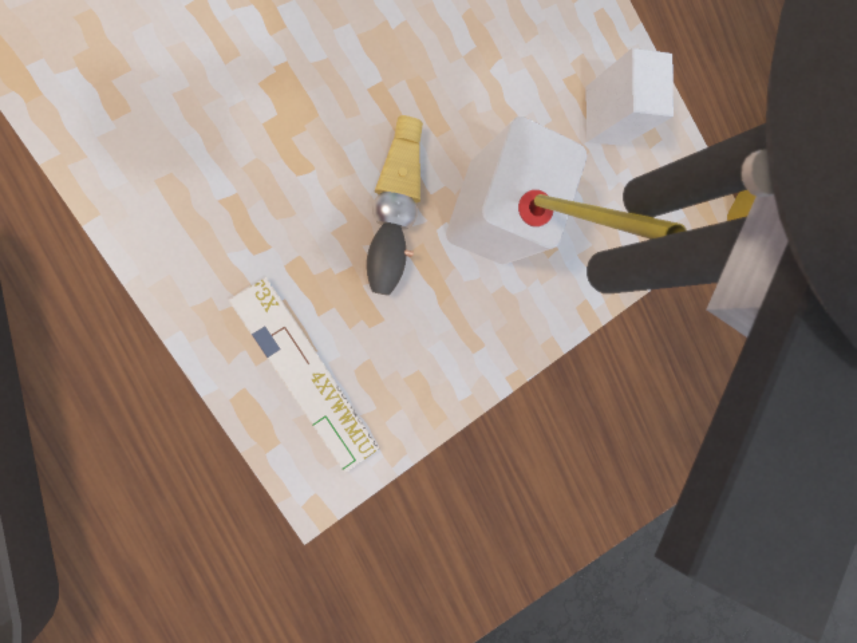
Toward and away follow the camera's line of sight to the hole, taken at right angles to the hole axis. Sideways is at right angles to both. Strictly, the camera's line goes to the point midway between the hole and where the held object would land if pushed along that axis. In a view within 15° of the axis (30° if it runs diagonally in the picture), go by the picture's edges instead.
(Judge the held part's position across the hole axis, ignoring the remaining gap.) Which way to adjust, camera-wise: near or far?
Far.
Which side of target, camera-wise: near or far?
Near.
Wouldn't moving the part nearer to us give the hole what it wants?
No
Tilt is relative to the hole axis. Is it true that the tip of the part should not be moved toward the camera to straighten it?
No
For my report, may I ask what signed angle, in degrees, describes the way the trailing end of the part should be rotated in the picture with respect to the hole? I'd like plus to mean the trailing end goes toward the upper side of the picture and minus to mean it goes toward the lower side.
+10°
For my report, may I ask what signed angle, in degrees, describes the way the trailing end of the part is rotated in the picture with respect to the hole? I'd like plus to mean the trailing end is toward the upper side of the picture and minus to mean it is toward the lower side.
-10°
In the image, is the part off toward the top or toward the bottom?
Top
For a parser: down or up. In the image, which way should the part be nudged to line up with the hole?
down
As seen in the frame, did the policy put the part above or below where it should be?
Above
